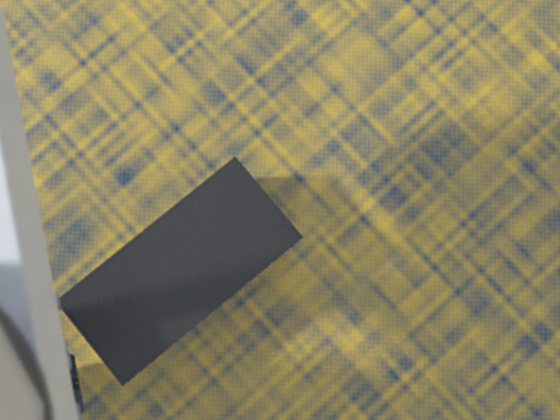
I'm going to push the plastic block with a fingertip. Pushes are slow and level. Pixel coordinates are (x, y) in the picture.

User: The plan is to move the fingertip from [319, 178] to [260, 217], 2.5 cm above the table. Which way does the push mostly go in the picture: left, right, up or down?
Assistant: left

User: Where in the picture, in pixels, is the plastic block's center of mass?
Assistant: [179, 274]

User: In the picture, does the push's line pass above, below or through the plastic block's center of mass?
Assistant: Through it

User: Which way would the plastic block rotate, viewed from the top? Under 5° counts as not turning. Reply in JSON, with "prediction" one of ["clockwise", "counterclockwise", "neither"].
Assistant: {"prediction": "neither"}
